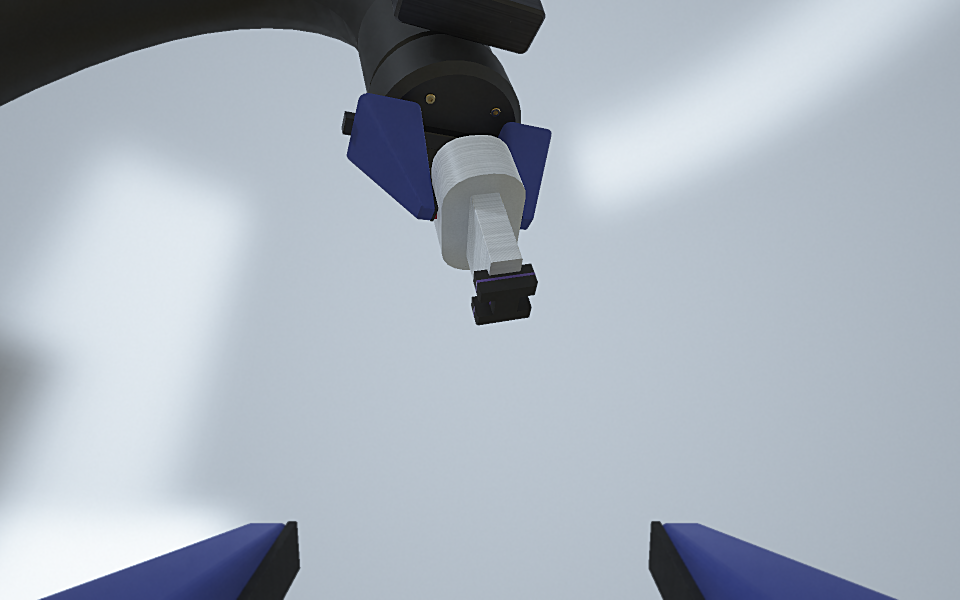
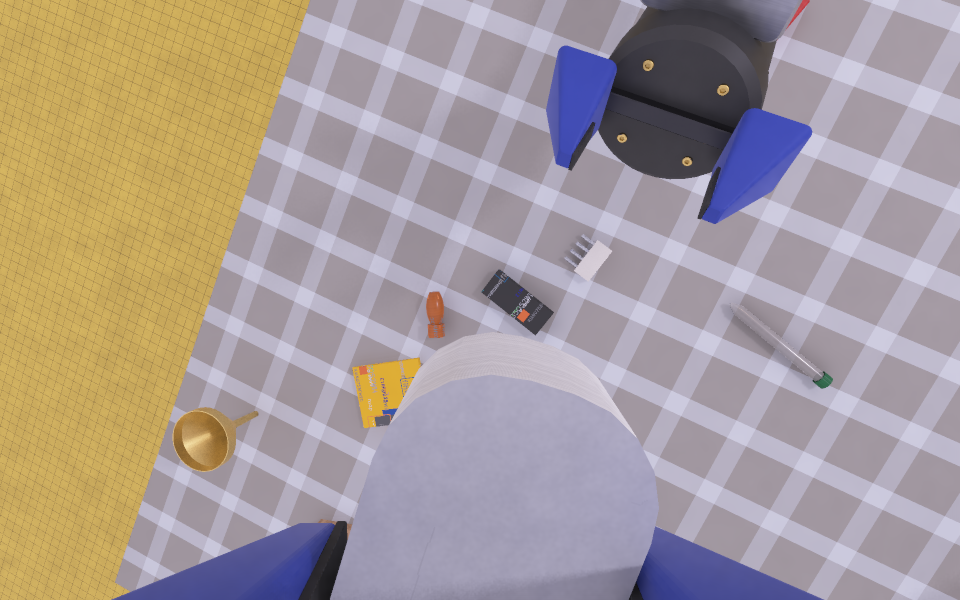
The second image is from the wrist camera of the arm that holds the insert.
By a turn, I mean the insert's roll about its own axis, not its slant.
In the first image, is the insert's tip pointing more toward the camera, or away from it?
Toward
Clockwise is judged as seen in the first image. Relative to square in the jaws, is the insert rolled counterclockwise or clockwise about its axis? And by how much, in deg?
Counterclockwise, 18 degrees
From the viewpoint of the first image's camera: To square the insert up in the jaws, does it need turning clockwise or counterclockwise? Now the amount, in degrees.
Clockwise, 18 degrees
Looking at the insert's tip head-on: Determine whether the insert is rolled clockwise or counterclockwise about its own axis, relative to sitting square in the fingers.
Counterclockwise
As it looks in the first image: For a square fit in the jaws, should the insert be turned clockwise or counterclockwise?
Clockwise
